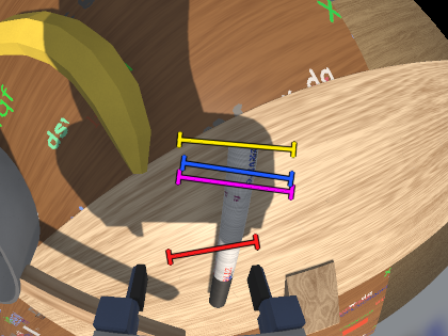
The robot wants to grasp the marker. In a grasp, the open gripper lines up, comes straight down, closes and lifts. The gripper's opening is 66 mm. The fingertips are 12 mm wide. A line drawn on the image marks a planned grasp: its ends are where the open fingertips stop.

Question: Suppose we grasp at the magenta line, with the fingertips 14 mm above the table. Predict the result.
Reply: It slips out of the fingers as they lift.
